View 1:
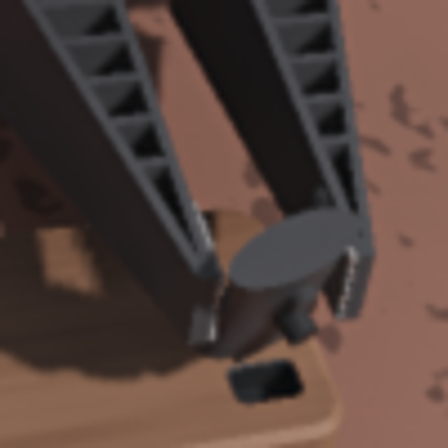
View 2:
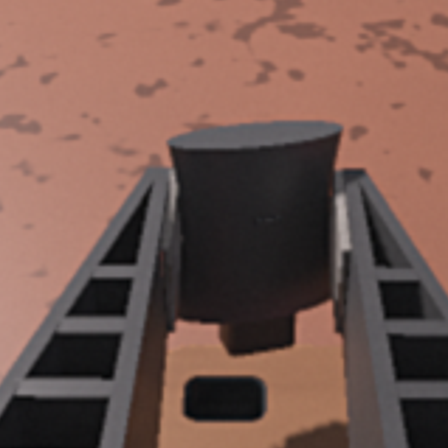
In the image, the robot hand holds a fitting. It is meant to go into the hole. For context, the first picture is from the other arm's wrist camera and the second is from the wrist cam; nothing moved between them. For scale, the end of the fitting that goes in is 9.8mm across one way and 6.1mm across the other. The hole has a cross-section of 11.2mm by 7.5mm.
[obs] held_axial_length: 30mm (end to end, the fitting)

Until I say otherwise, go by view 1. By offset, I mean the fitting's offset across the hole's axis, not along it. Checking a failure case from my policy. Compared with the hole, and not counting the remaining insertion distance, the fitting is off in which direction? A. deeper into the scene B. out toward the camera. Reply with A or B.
B
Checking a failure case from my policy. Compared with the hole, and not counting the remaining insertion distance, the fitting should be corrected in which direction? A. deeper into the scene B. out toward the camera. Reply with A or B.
A
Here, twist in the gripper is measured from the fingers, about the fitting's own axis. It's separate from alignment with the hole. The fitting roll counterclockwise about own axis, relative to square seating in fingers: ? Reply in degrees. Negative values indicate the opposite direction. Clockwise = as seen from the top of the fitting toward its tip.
18
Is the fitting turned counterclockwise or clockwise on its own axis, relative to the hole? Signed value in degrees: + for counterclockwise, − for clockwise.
18
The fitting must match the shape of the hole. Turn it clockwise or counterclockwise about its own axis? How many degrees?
clockwise, 18°
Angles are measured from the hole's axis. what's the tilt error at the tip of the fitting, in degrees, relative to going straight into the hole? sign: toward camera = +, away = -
-14°
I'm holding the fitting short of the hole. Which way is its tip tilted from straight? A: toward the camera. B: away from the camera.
B
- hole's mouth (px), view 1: [265, 381]
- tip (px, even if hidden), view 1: [249, 337]
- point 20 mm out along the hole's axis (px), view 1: [283, 297]
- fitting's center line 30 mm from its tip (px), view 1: [295, 247]
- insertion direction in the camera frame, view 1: [-0.11, 0.75, 0.65]
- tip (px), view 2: [257, 342]
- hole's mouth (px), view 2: [224, 398]
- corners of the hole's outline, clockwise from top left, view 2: [187, 377], [263, 378], [263, 419], [184, 419]
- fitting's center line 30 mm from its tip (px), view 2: [257, 134]
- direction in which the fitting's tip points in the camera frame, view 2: [0.00, 0.93, 0.38]
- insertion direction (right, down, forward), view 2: [-0.01, 0.78, 0.62]
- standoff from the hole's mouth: 11.8 mm
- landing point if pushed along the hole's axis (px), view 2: [256, 397]
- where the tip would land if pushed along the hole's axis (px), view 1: [239, 386]
